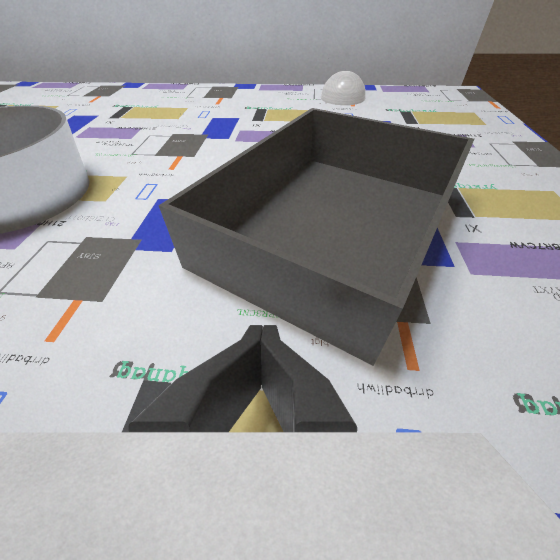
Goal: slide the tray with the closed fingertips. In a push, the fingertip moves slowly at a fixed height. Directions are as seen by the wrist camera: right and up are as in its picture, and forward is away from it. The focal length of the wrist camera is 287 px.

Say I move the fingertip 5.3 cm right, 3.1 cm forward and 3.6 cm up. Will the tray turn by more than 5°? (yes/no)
yes
